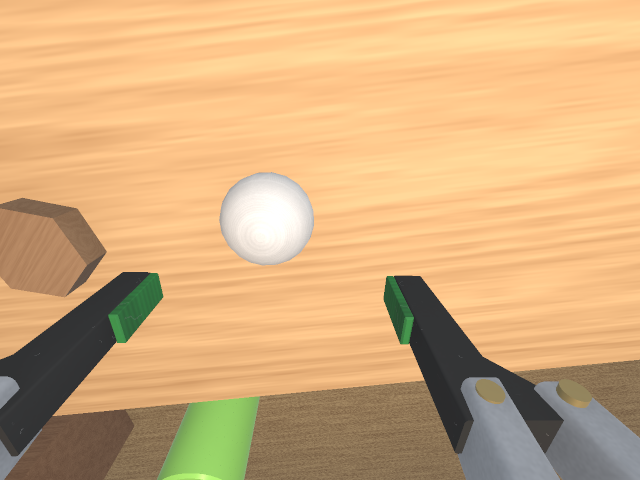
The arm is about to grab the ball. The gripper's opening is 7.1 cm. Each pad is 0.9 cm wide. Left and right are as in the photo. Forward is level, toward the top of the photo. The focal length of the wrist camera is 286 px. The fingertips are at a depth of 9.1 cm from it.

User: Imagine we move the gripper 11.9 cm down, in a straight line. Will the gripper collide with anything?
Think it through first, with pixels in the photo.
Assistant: Path of the gripper's tip: (274, 286) to (295, 192)
Height above the table: 10.6 cm to -1.4 cm
After 6.6 cm, a finger hits the ball at (222, 223).
Answer: Yes.

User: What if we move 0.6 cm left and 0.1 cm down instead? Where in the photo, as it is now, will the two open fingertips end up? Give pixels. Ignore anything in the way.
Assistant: (144, 283) and (365, 285)

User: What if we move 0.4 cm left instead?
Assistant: (147, 284) and (371, 287)
